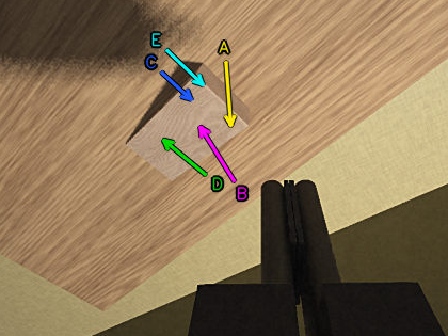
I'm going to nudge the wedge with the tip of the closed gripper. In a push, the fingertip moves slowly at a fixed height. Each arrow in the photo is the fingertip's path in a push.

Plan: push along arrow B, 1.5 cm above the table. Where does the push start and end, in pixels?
From [234, 180] to [200, 127]

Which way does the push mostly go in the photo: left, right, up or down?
up

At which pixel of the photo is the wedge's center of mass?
[195, 121]

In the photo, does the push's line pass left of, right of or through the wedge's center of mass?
Through it

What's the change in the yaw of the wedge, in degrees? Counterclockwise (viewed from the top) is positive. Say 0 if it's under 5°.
0
